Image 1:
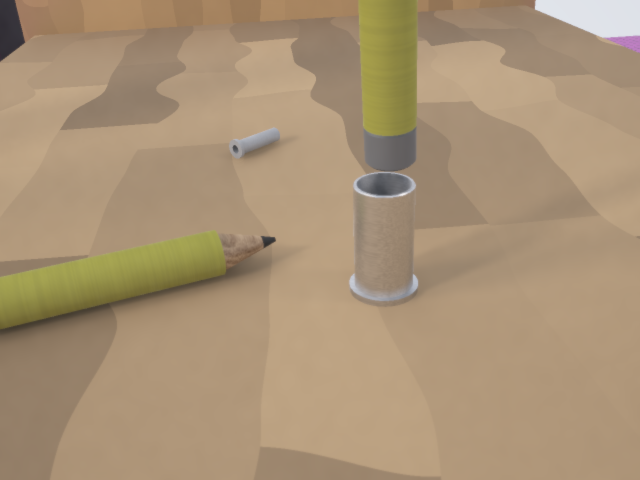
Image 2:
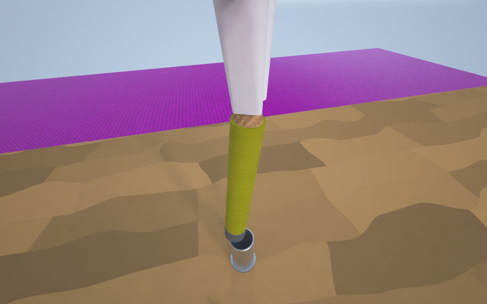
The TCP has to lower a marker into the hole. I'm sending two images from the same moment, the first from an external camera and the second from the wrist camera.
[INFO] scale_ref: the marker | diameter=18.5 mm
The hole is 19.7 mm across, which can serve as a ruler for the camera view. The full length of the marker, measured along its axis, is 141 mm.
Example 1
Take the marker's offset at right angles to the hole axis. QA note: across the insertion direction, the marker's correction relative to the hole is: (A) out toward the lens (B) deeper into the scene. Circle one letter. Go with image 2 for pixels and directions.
A

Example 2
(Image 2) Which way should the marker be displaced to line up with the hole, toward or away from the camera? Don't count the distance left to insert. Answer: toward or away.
toward

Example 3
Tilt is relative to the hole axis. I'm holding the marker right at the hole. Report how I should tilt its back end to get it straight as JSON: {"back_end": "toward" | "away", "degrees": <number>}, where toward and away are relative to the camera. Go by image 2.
{"back_end": "away", "degrees": 2}

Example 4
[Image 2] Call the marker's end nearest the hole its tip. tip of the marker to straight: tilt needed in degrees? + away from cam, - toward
-2°

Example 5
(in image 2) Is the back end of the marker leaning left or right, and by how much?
Right, 6°

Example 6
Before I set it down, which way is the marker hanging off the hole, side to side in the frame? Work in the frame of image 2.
Left

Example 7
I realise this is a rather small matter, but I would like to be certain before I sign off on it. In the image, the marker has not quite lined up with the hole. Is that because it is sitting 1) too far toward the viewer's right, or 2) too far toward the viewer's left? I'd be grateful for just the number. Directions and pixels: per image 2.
2

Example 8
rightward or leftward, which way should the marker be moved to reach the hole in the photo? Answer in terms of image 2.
rightward
